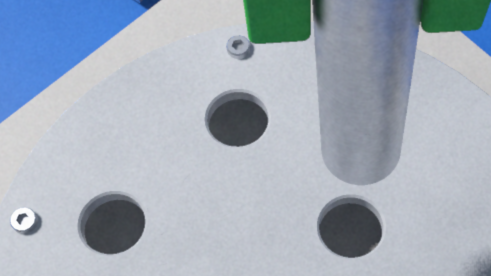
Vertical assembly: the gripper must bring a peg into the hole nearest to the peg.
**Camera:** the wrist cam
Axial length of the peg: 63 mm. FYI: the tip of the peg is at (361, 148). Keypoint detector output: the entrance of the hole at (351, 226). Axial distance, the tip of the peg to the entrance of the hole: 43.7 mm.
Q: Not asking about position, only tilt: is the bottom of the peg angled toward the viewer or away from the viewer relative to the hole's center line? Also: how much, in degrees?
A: 0 deg

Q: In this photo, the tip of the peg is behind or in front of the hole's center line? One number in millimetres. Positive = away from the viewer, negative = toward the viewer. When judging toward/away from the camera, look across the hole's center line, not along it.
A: -0.1

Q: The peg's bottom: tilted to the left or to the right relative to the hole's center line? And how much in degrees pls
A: Right, 2 deg
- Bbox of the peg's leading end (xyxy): [321, 113, 400, 184]
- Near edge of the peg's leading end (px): (356, 185)
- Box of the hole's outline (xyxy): [319, 196, 383, 256]
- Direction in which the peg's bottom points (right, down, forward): [0.02, 0.35, 0.94]
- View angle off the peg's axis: 25 deg
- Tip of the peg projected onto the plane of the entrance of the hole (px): (351, 226)
